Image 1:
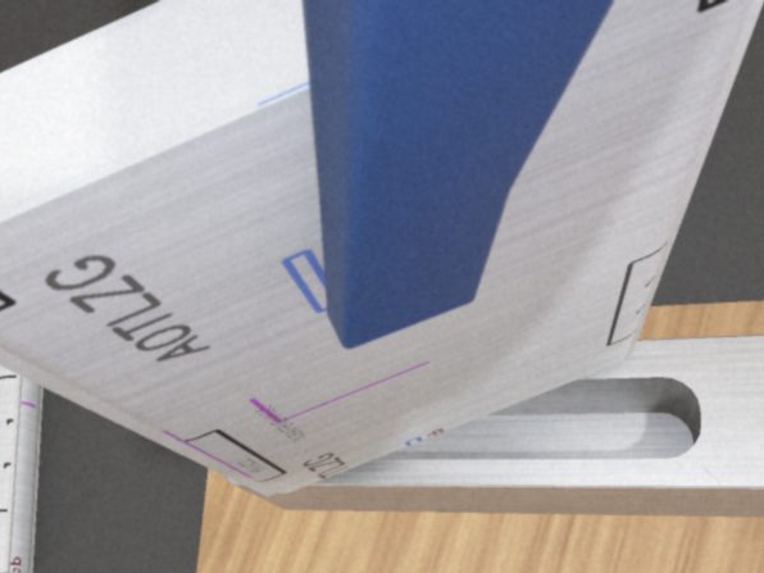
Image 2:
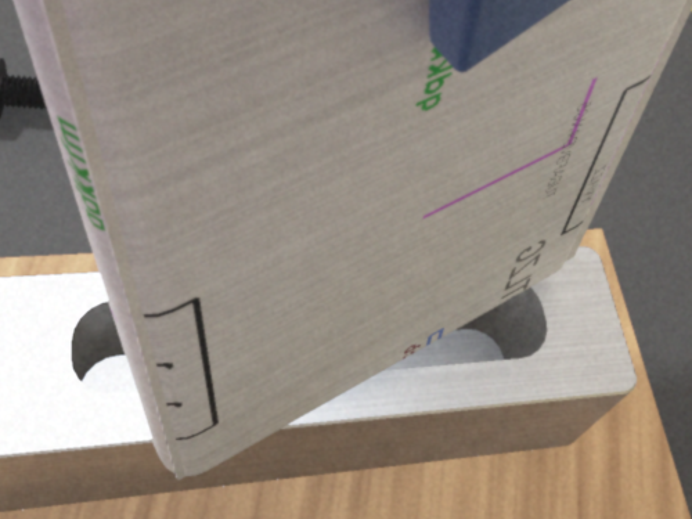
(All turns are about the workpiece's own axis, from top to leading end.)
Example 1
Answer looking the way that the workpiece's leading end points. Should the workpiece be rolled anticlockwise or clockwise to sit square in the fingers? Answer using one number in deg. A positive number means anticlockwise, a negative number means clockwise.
+5.3

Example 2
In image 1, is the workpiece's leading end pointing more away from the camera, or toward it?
Away

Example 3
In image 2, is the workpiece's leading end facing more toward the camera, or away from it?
Away

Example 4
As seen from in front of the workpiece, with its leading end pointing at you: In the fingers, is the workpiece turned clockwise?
No
